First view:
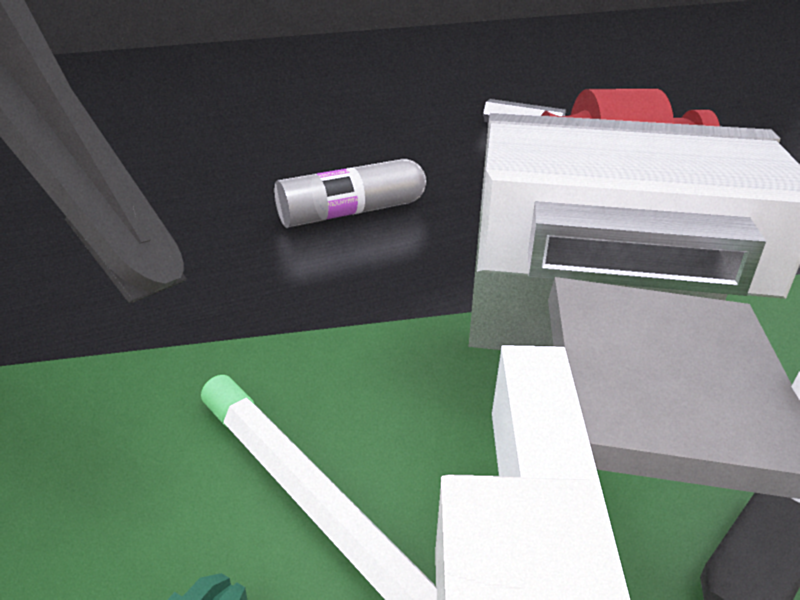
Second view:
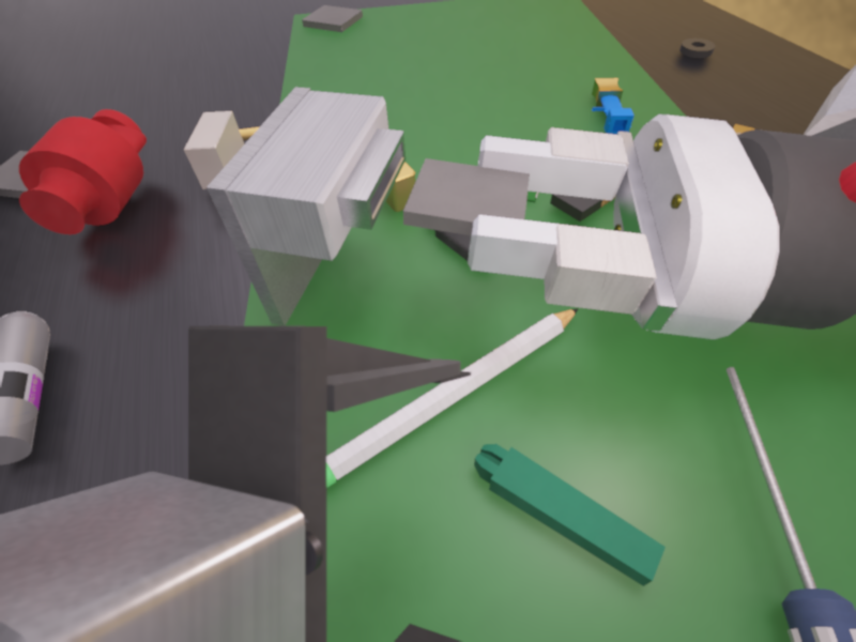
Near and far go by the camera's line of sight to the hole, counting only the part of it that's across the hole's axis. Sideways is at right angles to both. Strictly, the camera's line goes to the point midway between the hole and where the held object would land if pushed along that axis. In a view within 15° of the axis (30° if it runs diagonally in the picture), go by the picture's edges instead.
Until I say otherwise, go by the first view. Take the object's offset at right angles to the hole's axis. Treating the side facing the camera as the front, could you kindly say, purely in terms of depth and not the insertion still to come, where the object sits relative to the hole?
Behind it

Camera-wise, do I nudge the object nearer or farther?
nearer

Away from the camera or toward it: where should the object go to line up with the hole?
Toward it

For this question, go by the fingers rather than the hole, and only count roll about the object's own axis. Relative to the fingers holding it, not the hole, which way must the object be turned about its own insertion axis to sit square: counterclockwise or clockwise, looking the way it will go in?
Counterclockwise

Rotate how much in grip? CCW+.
+5°

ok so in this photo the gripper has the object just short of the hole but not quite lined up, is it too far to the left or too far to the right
too far to the left

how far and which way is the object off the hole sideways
1.6 mm left

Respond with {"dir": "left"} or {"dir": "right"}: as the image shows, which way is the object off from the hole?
{"dir": "left"}

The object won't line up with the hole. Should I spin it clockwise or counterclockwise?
Spin it 5° counterclockwise.

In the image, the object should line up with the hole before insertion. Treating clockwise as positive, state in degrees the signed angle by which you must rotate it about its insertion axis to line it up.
-5°

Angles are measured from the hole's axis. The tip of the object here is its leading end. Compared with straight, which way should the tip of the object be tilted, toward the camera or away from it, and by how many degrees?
Away from the camera, 5°

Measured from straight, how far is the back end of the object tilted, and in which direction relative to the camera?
5°, away from the camera

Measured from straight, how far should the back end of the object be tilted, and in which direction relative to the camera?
5°, toward the camera
